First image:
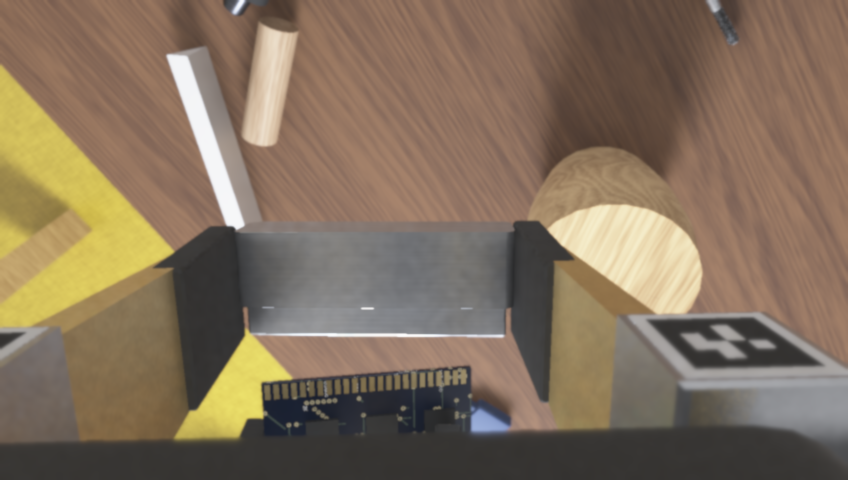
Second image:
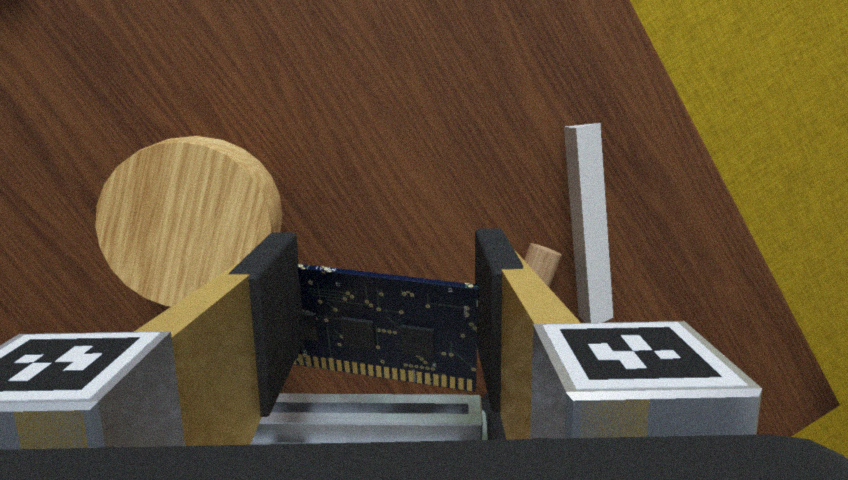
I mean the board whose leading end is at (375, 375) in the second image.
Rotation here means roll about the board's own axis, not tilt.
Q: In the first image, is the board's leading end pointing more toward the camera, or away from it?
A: Toward
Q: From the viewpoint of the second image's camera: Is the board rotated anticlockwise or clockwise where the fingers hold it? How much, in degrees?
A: Clockwise, 14°
